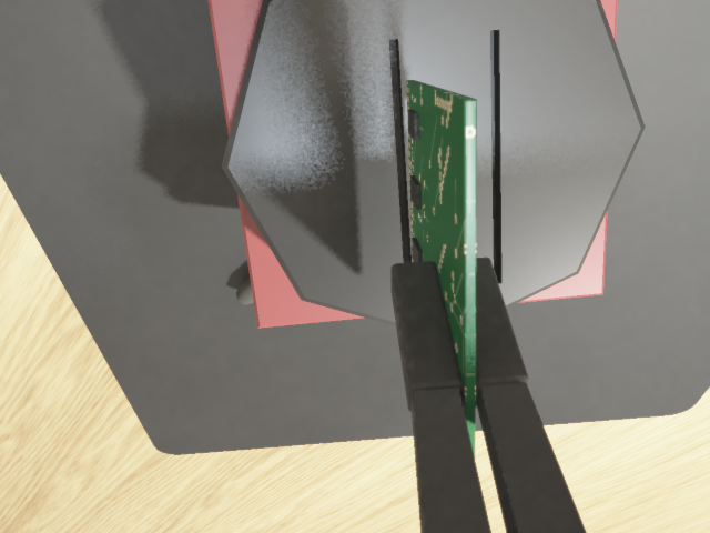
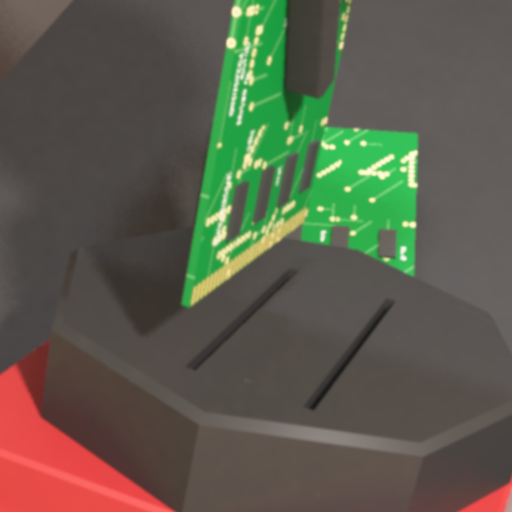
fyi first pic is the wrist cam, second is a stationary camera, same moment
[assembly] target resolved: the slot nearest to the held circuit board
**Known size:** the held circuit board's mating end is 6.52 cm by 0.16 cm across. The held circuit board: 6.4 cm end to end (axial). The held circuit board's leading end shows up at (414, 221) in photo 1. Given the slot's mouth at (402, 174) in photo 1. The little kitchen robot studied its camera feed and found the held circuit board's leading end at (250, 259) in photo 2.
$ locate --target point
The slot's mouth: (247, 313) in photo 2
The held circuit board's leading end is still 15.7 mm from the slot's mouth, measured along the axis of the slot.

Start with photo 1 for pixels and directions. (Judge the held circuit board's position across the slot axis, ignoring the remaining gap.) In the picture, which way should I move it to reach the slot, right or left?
left
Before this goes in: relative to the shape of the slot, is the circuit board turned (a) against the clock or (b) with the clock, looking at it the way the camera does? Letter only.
b
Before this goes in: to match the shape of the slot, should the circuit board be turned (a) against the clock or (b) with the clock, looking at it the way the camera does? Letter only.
a
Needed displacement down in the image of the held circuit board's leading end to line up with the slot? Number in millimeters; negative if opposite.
-8.4
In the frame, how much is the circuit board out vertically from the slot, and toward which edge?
8.4 mm, toward the bottom edge
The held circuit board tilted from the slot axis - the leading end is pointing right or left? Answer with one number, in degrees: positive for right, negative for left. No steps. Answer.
0
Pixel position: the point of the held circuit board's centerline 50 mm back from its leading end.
(452, 299)
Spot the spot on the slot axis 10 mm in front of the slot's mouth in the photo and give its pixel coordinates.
(406, 182)
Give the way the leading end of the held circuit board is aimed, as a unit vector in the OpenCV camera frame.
[-0.04, -0.32, 0.95]
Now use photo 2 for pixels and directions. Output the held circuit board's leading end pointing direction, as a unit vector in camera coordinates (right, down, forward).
[-0.19, 0.89, 0.41]
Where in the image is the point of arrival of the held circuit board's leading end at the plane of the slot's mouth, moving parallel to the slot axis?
(236, 327)
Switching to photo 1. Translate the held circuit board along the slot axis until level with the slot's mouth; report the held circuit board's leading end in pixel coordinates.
(406, 206)
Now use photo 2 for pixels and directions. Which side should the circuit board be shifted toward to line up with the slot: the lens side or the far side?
the far side
